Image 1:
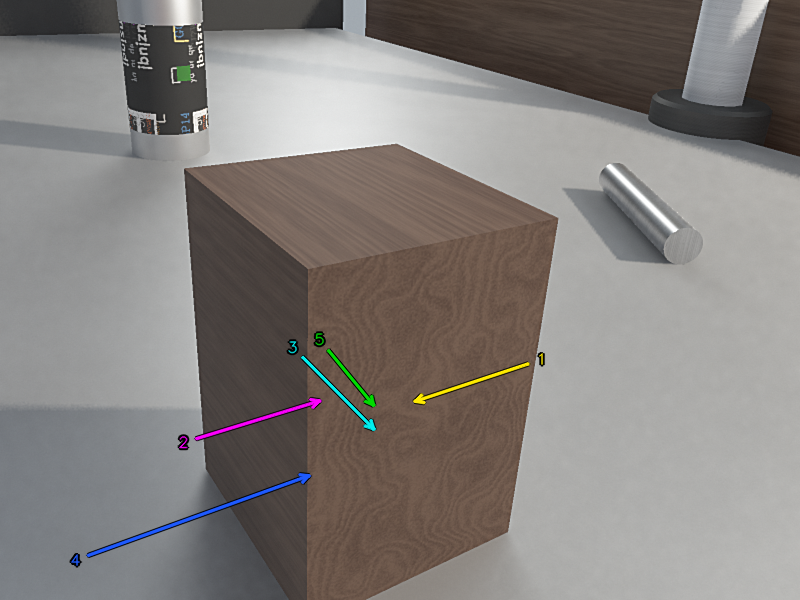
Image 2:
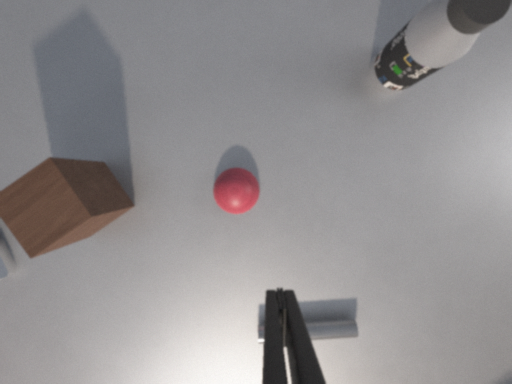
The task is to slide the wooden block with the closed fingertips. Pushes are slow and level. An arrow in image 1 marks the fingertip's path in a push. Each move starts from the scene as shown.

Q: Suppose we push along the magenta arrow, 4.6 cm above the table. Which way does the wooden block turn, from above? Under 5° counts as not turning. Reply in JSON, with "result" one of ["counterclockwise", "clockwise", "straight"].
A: {"result": "counterclockwise"}

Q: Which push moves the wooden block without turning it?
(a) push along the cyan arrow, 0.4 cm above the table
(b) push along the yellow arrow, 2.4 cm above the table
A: (b)
